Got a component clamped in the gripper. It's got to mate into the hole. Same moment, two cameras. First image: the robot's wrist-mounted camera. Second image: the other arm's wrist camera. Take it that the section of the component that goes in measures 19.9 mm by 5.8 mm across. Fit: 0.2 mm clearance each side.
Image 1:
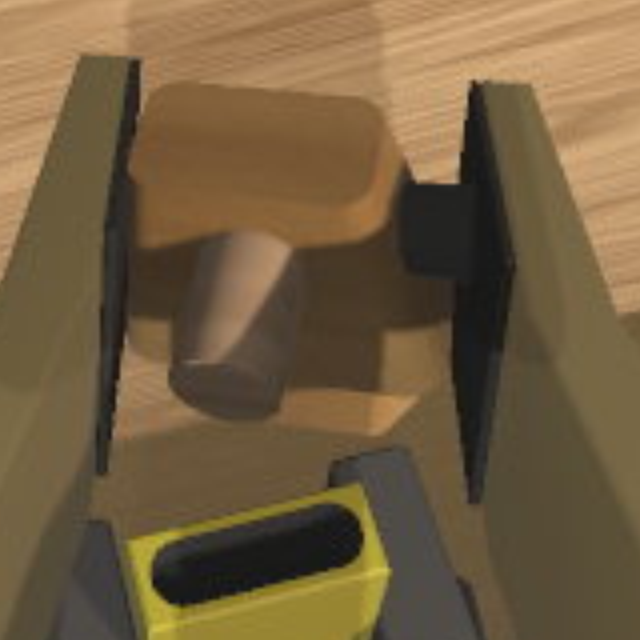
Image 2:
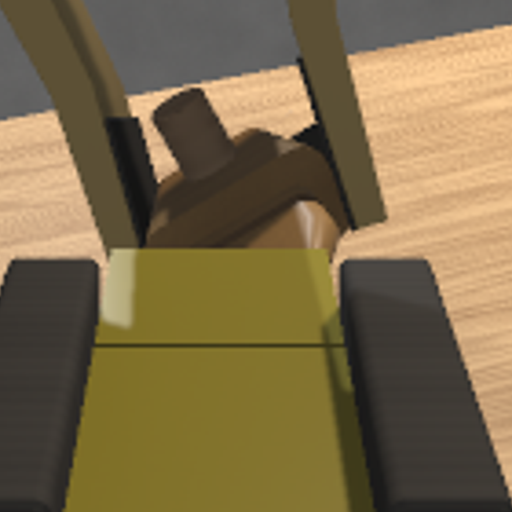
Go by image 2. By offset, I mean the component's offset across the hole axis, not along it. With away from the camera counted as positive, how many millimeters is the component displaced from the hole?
7.5 mm
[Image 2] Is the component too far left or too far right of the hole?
right
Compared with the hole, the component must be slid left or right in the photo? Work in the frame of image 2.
Left
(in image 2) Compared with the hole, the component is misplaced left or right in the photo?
Right
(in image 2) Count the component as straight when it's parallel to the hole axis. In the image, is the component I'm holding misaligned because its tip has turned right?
Yes
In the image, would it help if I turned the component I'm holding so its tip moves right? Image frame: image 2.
No
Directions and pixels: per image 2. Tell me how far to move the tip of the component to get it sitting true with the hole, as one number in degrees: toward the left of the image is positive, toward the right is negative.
10°
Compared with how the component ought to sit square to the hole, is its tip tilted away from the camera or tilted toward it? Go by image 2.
Toward it
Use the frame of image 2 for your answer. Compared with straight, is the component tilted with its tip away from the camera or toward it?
It's tilted with its tip toward the camera.
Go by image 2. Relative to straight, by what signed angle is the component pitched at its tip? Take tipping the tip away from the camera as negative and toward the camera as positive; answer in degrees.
+6°
